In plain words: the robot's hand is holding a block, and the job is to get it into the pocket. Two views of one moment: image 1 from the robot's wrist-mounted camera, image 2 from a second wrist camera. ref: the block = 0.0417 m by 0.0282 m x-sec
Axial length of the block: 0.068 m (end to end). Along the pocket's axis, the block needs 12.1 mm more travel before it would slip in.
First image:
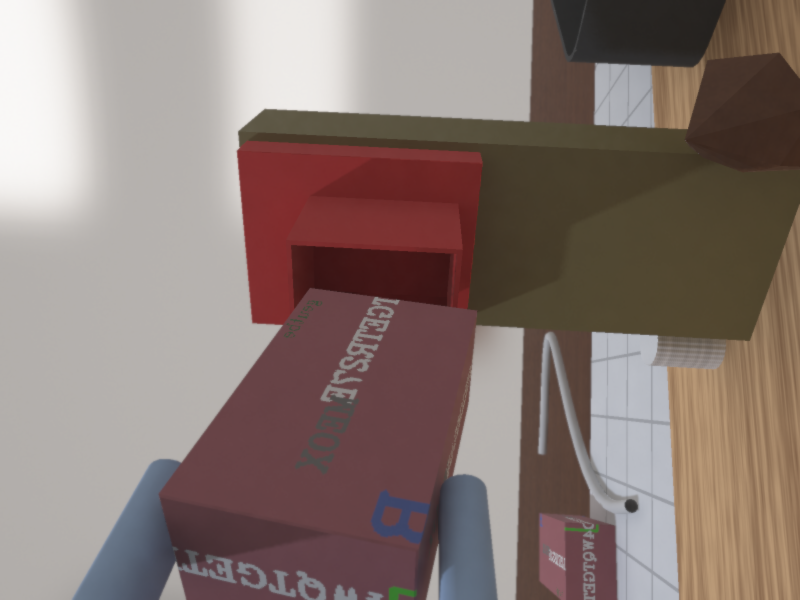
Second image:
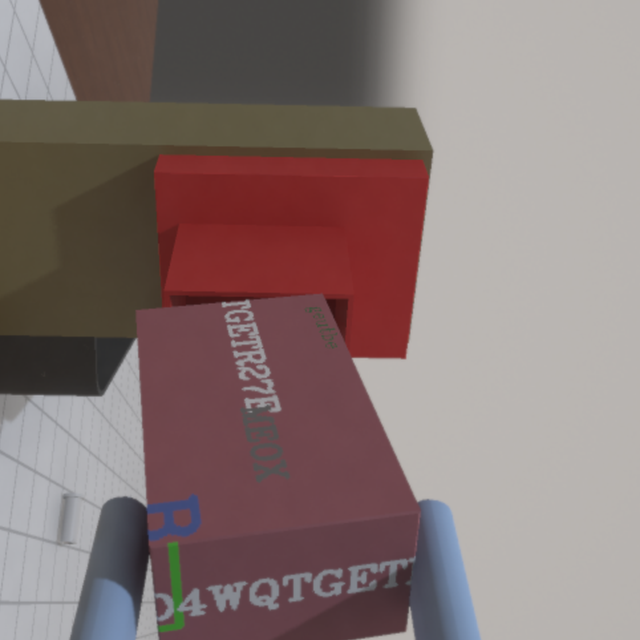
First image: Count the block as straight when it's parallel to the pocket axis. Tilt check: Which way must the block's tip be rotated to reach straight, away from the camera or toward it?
The tip must be rotated 3° away from the camera.
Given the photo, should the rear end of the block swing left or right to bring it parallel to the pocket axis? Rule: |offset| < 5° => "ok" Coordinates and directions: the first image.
right
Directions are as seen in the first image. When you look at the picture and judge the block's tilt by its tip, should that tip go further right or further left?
The tip should go further left.
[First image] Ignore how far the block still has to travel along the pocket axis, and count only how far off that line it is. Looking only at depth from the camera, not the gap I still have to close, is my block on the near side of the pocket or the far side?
It's on the far side.
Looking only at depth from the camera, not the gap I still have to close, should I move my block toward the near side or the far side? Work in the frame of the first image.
Toward the near side.
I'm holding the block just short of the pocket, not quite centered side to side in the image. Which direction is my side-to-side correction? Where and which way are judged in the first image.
Leftward.
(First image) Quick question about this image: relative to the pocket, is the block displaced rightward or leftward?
It's displaced rightward.
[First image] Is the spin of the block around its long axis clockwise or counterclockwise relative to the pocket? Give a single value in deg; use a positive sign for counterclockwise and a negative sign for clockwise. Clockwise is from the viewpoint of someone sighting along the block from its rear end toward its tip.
1
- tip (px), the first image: (391, 346)
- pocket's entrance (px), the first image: (372, 299)
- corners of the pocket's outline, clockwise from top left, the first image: (291, 244), (457, 253), (448, 349), (295, 340)
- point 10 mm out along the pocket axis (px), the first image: (369, 318)
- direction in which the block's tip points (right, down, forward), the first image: [0.23, -0.49, 0.84]
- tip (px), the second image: (232, 353)
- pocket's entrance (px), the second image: (258, 346)
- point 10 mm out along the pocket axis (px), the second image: (257, 371)
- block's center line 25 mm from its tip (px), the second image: (248, 422)
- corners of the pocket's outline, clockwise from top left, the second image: (169, 295), (348, 298), (340, 394), (174, 391)
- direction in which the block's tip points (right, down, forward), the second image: [-0.17, -0.48, 0.86]
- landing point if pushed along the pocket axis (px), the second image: (234, 324)
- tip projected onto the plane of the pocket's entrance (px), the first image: (394, 322)
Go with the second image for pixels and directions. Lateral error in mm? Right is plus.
-6.2 mm
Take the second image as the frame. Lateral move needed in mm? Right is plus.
6.2 mm
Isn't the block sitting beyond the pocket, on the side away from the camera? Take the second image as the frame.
No
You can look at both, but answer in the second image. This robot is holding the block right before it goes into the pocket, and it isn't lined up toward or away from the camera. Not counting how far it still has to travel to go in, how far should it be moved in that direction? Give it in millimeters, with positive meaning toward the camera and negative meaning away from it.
-6.3 mm
